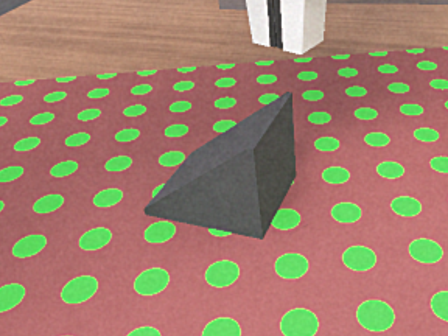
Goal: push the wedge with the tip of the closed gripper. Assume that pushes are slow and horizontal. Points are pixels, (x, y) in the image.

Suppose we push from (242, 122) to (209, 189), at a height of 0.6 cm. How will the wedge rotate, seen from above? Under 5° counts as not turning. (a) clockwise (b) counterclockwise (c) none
b
